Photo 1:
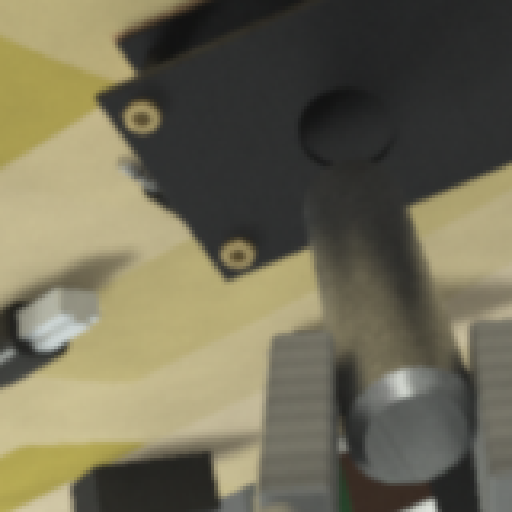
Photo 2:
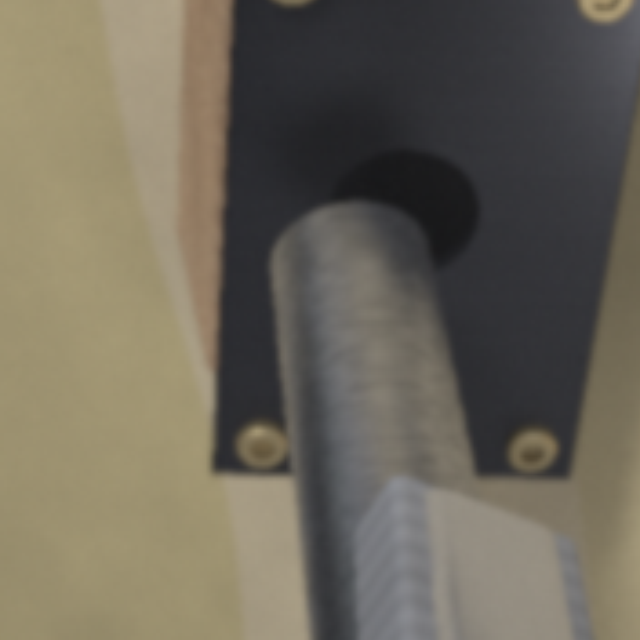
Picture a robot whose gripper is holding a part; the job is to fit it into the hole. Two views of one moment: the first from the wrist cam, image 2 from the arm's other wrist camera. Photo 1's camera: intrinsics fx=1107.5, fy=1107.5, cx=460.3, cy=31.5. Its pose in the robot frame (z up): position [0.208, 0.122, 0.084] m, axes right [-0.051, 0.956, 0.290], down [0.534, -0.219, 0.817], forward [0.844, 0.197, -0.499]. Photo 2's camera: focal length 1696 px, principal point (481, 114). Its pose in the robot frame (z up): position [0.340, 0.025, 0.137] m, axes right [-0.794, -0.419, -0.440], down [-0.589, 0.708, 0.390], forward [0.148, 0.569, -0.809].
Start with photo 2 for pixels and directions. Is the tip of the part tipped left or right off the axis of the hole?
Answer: left
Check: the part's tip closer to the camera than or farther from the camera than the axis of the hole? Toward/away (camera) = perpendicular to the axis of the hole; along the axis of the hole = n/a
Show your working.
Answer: Photo 2: tip at (348, 246), hole at (404, 215)
Photo 1: tip at (352, 198), hole at (346, 130)
Let g be the gap along the axis, d the offset away from photo 2's camera, and s the offset to the right in photo 2
s ≈ -5.8 mm
In photo 2 it looks 2.3 mm out along the axis: 0.55 g + 0.84 d + 0.03 s = 2.3
In photo 1 it looks 10.6 mm out along the axis: 0.54 g - 0.5 d - 0.68 s = 10.6
Solving: g = 9.4 mm, d = -3.2 mm
Answer: closer
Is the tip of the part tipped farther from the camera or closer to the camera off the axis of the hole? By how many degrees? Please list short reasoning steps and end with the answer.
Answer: If it were straight, the part would be seen about 34° from end-on
It's seen about 45° from end-on
Its tail end leans 45 - 34 = 11° farther from the camera, so its tip points closer to the camera
Answer: 11 degrees closer
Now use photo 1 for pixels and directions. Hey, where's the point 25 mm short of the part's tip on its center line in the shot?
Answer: (375, 283)
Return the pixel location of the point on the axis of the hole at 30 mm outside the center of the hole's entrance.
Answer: (346, 249)
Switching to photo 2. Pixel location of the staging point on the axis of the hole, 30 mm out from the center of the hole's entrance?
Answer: (427, 399)
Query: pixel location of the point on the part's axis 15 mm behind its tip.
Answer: (366, 361)
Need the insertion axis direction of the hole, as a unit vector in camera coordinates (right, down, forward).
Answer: [-0.11, -0.49, 0.86]
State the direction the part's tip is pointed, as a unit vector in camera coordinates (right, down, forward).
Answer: [-0.17, -0.64, 0.75]
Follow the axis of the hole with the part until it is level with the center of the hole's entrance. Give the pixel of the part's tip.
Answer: (345, 195)
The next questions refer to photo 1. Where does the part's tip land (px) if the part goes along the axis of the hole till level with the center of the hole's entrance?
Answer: (352, 164)
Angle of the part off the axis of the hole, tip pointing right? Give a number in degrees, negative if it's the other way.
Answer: -7
